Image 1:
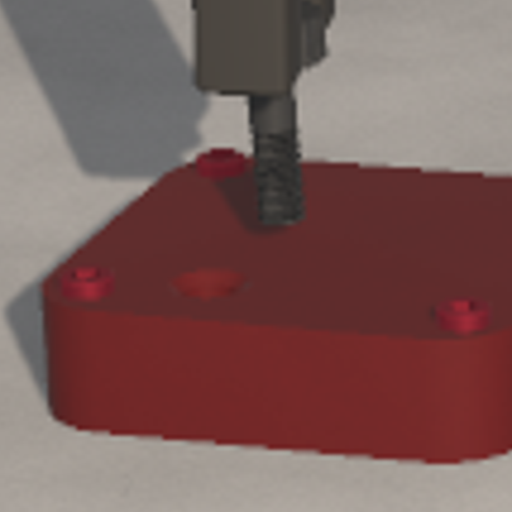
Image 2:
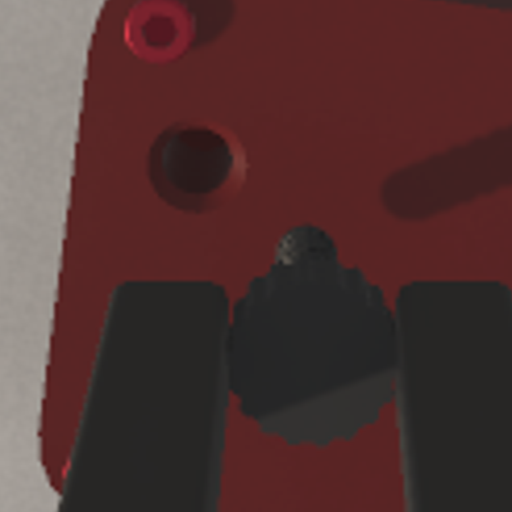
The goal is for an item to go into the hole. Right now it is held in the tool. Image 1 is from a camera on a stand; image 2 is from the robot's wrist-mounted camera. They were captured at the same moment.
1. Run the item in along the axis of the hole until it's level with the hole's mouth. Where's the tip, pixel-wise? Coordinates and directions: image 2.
(306,234)

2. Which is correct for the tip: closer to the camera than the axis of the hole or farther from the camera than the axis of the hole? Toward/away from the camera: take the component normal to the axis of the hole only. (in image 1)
Farther

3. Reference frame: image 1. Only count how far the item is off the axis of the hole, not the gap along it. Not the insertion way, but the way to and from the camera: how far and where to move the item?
7 mm closer to the camera

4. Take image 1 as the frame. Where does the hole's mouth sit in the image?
(209,283)

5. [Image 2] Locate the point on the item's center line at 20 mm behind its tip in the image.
(312,354)

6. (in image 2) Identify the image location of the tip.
(306,253)

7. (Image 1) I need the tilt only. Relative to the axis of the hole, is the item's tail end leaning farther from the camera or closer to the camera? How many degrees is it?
Farther, 2 degrees

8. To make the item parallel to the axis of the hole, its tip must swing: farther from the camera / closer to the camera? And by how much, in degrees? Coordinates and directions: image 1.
Farther, 2 degrees

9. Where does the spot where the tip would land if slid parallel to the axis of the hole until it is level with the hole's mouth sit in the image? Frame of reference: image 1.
(284,255)

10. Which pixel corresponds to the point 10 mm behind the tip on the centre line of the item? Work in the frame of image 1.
(273,125)

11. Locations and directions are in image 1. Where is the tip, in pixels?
(282,218)

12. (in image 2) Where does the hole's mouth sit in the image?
(196,166)

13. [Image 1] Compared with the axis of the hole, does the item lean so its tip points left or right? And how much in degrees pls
Right, 3 degrees

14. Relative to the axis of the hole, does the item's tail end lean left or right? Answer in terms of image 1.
Left

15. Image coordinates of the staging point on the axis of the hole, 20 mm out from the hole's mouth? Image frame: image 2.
(181,265)

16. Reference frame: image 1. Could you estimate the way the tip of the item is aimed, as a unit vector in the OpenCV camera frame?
[0.04, 0.94, 0.34]

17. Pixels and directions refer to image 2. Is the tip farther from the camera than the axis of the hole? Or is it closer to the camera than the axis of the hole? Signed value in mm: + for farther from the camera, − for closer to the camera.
5

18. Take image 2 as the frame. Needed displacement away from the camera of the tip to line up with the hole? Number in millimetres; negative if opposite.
-5
